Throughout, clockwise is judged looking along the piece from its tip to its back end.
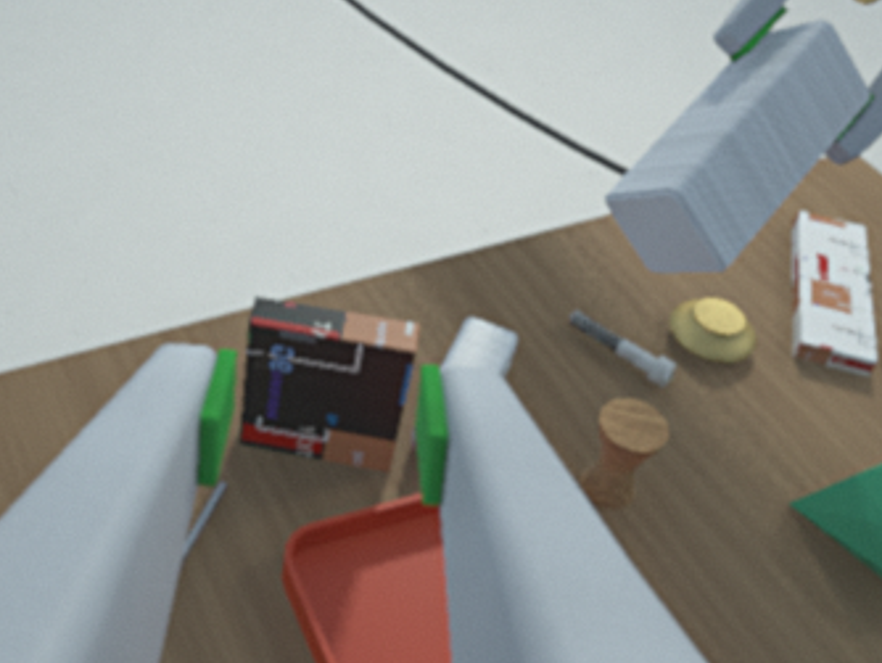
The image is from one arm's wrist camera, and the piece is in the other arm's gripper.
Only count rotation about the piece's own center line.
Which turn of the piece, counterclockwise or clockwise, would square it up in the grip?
counterclockwise
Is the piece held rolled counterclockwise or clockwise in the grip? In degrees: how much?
clockwise, 19°
